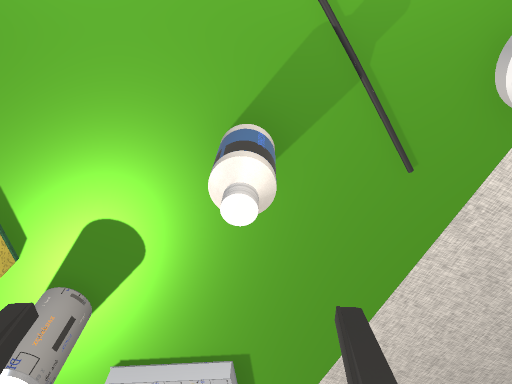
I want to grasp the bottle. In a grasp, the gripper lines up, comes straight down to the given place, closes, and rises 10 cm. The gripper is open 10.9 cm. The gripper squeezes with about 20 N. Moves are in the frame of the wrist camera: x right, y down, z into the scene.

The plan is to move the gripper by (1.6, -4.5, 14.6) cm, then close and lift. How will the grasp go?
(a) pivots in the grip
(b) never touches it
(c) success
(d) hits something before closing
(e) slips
c

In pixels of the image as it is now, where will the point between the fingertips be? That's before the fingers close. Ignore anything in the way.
(242, 189)

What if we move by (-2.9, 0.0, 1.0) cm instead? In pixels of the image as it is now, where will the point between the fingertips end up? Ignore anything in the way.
(113, 302)

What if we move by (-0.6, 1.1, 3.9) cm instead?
(187, 307)

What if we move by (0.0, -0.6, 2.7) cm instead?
(196, 277)

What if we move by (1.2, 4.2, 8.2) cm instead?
(231, 336)
